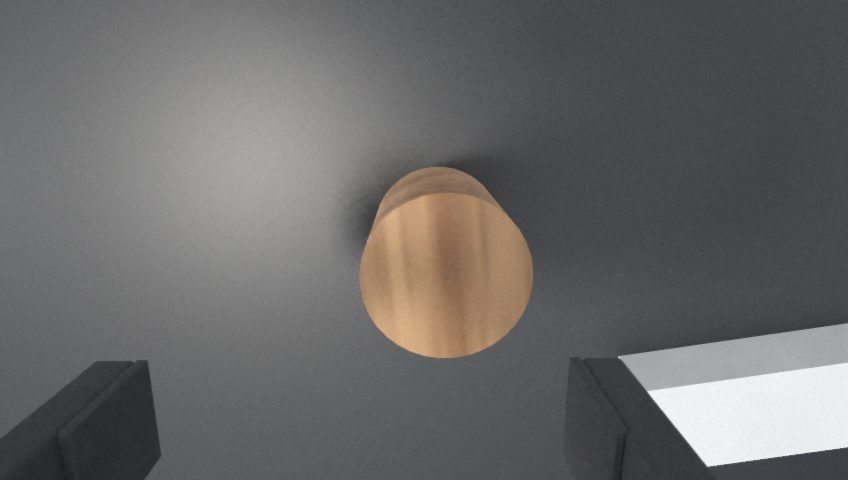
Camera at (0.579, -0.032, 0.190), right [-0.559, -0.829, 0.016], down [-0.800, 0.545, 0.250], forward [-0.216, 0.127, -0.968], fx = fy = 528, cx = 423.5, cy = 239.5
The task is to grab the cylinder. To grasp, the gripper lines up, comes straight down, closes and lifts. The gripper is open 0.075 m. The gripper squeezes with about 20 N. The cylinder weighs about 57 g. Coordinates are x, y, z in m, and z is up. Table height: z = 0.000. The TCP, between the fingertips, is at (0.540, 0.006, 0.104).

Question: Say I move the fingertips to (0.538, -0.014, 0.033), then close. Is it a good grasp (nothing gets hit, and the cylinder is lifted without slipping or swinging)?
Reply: Yes.

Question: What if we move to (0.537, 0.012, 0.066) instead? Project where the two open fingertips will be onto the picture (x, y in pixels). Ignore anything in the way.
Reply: (217, 346) and (510, 344)

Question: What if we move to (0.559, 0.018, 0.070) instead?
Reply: (131, 297) and (444, 296)
